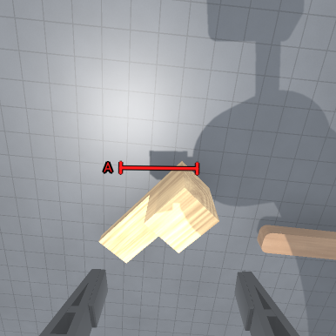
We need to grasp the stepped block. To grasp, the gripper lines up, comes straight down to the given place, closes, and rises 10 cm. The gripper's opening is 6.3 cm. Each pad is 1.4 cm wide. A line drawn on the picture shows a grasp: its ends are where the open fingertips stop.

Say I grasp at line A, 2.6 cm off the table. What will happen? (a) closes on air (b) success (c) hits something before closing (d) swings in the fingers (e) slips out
e
